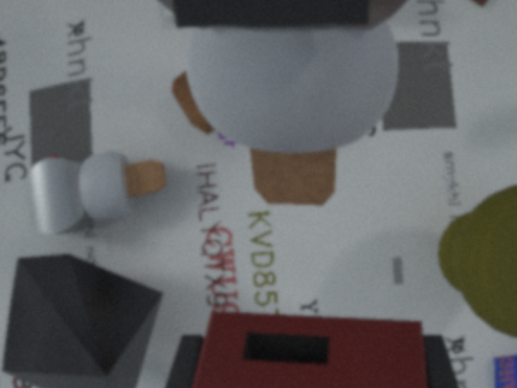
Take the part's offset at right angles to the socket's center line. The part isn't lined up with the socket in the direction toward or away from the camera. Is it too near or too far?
Too far
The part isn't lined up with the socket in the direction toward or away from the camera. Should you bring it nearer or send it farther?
Nearer
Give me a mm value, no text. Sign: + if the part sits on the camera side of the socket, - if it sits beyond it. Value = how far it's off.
-17.6
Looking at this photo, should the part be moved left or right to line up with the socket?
It should be moved left.
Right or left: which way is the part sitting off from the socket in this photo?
right
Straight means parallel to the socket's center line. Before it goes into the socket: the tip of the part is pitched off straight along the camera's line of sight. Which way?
Away from the lens
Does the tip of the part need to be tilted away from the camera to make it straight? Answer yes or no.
no
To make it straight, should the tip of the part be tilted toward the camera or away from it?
The tip should be tilted 8° toward the camera.
